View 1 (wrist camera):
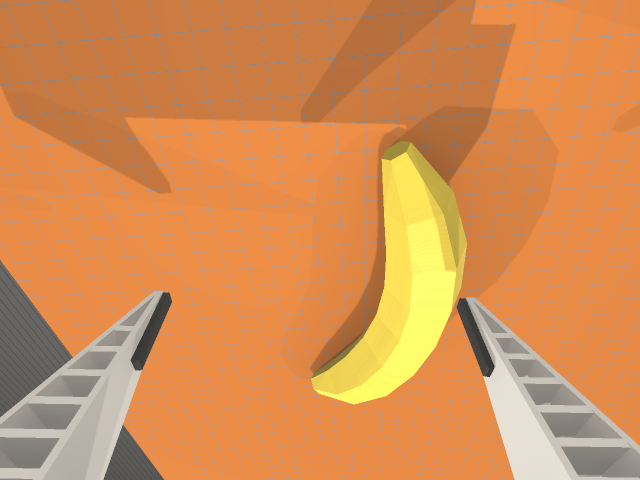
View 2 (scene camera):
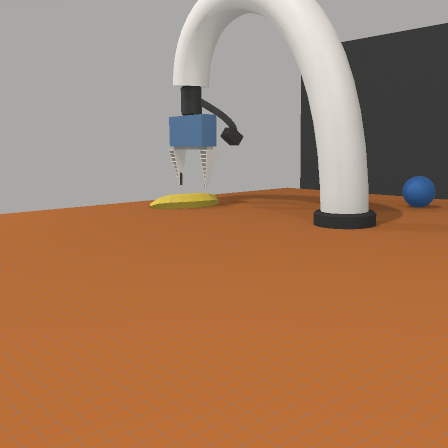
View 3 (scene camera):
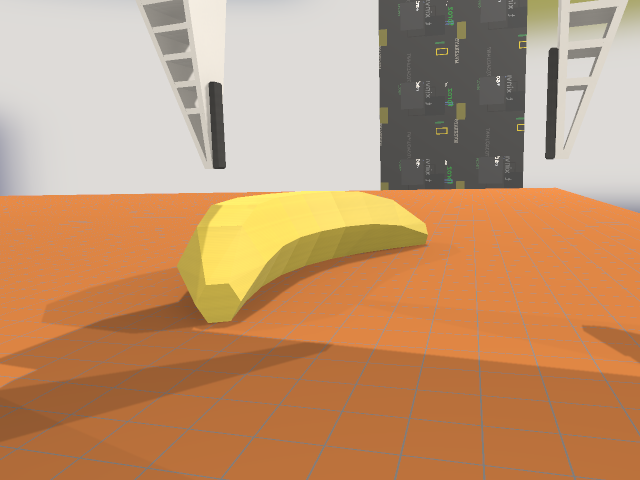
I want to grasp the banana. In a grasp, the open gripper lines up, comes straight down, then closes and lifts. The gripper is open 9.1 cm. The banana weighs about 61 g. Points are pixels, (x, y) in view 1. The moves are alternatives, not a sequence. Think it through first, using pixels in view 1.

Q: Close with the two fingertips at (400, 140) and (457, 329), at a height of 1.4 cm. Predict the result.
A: Way in: clear.
The fingers overlap it by 1.2 cm from their tips.
They meet a corner or a slope.
That's too steep for friction to hold.
Answer: It slips out of the fingers as they lift.

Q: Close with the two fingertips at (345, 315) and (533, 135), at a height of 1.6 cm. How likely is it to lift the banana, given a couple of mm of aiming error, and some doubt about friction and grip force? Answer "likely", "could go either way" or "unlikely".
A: Way in: clear.
The fingers overlap it by 0.9 cm from their tips.
They meet a corner or a slope.
That's too steep for friction to hold.
Answer: unlikely
